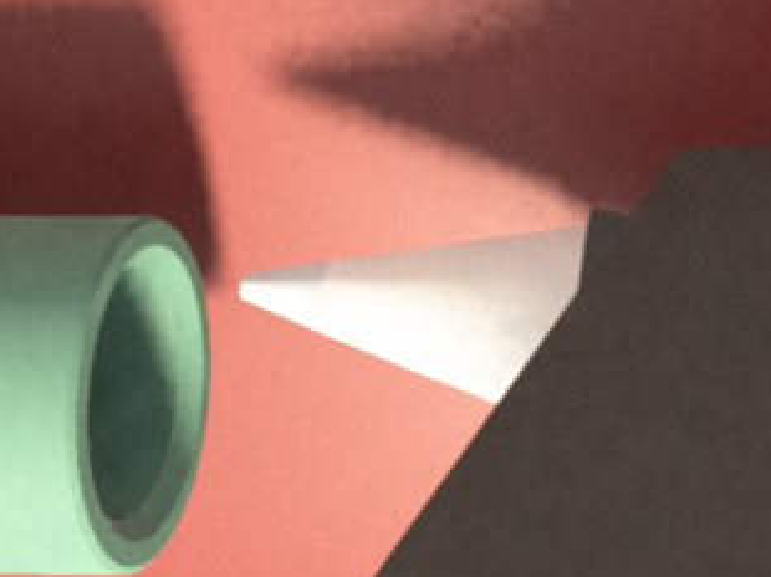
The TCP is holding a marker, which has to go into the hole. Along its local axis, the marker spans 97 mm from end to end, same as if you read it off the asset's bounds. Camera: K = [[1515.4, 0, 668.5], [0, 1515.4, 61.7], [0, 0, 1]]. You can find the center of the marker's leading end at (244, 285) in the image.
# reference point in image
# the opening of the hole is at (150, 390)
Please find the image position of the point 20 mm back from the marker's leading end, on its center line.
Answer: (538, 321)
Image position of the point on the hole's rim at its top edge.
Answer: (158, 265)
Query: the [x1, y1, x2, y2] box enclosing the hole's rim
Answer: [97, 266, 196, 520]
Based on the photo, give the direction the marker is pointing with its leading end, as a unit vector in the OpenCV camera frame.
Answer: [-0.99, -0.12, 0.00]
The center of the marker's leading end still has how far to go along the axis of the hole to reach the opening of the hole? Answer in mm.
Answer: 7 mm
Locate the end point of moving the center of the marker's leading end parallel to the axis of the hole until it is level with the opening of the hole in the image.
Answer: (148, 286)
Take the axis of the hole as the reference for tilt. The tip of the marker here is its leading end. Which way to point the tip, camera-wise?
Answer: Away from the camera.
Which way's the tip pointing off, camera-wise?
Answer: Toward the camera.
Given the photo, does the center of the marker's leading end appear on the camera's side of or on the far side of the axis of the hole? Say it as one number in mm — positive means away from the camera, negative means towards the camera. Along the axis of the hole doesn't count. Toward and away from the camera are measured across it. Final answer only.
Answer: -2
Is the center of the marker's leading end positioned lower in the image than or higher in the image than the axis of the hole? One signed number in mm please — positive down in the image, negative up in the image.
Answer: -7
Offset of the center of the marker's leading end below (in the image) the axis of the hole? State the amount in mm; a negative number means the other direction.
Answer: -7
